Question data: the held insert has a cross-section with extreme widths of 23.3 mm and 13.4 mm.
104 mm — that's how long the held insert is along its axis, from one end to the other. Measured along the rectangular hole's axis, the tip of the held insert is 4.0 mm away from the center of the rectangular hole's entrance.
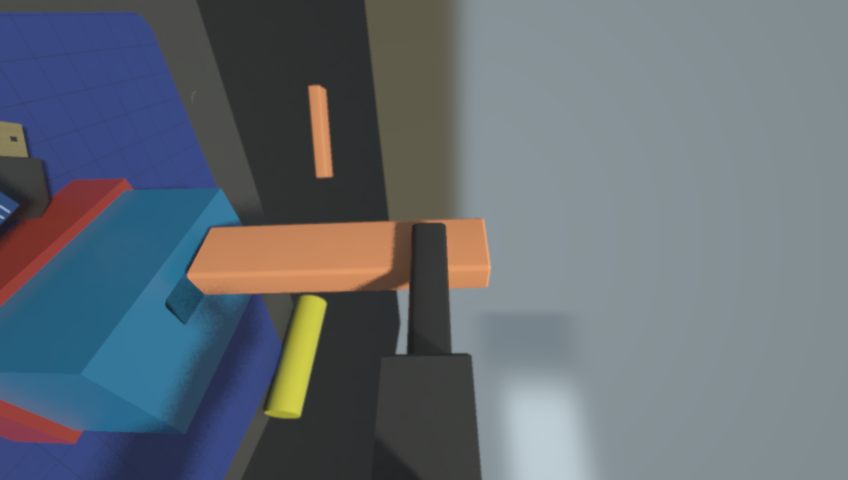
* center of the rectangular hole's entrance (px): (193, 288)
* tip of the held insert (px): (208, 260)
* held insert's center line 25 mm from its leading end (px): (273, 258)
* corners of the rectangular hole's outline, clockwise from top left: (199, 252), (216, 274), (186, 325), (164, 304)
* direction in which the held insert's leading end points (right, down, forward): [-1.00, 0.03, 0.05]
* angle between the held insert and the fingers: 90°
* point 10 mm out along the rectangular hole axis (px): (219, 288)
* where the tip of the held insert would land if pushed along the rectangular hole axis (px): (198, 260)
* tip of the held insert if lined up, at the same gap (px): (203, 288)
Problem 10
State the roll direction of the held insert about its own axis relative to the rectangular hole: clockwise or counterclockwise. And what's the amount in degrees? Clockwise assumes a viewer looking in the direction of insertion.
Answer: 6° counterclockwise
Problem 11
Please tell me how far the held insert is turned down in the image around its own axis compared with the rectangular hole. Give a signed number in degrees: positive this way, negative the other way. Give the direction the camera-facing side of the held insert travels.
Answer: 6
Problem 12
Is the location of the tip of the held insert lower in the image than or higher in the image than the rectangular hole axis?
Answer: higher
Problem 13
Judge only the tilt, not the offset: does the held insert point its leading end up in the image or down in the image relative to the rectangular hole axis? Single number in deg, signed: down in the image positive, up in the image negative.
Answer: 1
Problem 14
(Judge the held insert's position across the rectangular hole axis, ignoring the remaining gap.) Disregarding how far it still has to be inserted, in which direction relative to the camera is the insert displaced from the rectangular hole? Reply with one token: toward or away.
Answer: away
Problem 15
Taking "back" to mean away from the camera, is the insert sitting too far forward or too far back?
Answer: too far back
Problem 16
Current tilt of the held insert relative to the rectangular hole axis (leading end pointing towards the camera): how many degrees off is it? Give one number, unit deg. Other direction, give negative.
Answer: 1
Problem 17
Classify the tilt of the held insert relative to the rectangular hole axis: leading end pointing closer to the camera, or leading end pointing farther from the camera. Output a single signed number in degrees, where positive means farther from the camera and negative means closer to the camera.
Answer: -1
